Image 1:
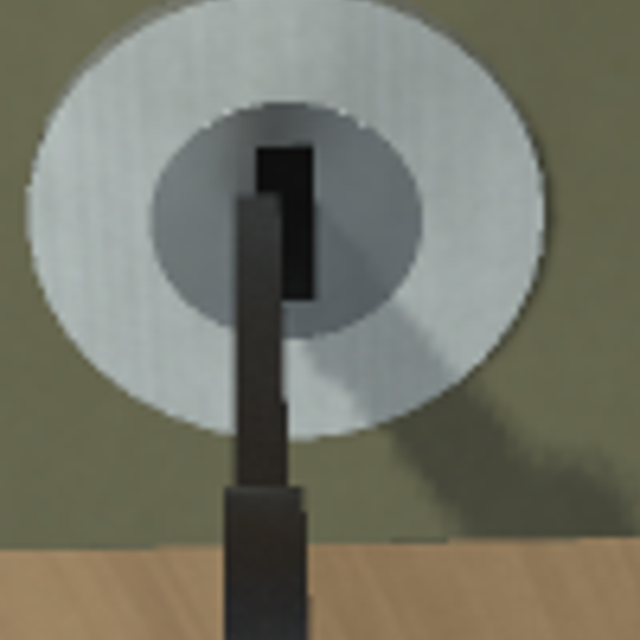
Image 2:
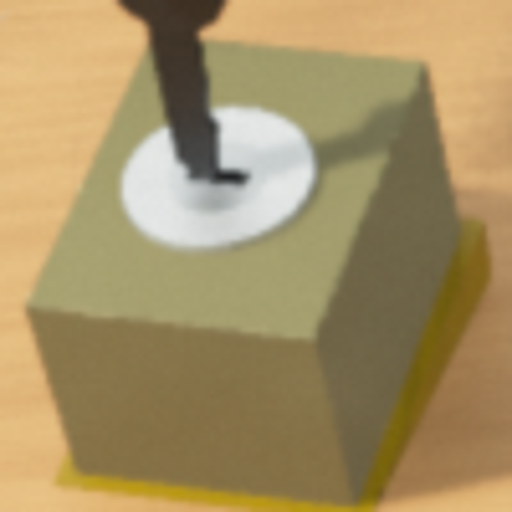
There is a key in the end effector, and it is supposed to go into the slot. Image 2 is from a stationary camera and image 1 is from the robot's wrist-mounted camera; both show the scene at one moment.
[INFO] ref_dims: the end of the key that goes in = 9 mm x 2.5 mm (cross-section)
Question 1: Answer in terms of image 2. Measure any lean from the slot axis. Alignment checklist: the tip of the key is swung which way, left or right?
left

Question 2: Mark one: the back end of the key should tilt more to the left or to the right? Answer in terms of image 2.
left

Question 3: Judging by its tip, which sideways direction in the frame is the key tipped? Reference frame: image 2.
Left

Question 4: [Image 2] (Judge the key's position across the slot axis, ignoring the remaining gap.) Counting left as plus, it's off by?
1 mm

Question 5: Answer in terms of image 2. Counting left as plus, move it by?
-1 mm

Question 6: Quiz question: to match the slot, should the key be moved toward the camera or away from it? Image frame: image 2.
Away from it

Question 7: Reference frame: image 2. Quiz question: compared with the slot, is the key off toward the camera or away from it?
Toward it
